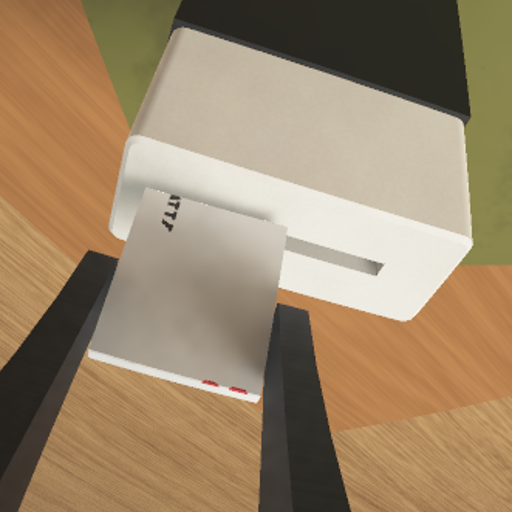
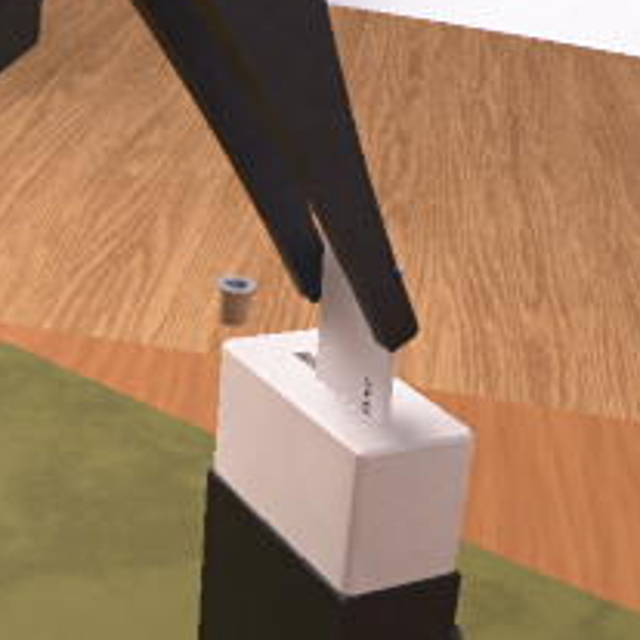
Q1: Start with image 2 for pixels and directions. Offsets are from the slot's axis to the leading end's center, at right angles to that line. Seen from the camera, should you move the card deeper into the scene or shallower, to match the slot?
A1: Deeper
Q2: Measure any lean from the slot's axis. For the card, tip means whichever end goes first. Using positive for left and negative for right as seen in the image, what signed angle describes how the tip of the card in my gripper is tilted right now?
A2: -2°
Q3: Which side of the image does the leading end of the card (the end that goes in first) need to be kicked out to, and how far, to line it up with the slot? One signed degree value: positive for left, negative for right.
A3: 2°
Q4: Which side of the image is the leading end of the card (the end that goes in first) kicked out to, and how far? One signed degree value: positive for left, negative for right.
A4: -2°
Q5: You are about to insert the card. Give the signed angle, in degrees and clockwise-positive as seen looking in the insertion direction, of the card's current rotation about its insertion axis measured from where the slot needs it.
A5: -2°
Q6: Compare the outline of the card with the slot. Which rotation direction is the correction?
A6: Clockwise
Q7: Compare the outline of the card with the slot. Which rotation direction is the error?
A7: Counterclockwise
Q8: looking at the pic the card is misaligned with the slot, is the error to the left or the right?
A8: to the right
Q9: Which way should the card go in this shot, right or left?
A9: It should go left.
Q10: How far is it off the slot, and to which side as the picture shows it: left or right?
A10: 5.1 mm to the right
